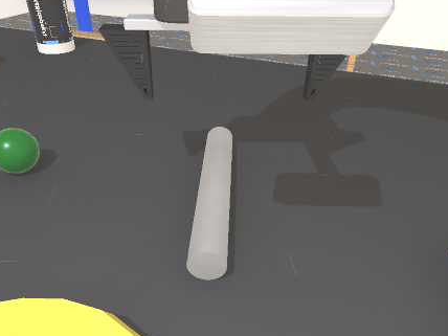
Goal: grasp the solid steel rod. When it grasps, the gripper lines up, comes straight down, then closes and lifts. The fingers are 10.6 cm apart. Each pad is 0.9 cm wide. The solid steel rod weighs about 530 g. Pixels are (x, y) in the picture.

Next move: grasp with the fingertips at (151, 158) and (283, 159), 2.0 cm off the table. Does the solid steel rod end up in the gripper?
No
